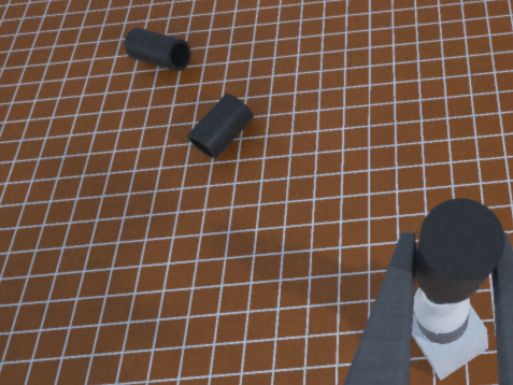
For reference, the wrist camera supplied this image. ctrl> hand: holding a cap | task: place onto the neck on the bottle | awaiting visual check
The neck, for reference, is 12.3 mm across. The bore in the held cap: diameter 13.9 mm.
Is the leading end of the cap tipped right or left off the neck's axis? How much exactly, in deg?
6° left
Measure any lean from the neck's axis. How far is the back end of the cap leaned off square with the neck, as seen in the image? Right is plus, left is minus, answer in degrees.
6°
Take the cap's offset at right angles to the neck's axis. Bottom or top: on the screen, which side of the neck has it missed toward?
bottom
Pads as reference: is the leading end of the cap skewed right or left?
Left
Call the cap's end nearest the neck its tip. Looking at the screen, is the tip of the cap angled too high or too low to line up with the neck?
Too high
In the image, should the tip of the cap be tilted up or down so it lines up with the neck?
down
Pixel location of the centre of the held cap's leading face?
(449, 268)
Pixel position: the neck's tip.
(440, 288)
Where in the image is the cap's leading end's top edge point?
(449, 235)
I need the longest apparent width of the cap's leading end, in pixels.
70
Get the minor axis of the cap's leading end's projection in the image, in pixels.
68
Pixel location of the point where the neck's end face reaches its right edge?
(460, 288)
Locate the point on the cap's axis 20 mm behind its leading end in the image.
(457, 250)
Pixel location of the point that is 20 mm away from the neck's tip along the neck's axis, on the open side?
(438, 271)
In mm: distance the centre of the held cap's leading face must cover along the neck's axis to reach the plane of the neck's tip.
Unclear from nearly end-on: probably 14 to 32 mm. A side view would help.
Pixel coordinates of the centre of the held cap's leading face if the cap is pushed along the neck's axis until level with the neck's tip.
(449, 291)
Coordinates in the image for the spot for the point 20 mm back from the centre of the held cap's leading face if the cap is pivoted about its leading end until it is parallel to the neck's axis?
(448, 246)
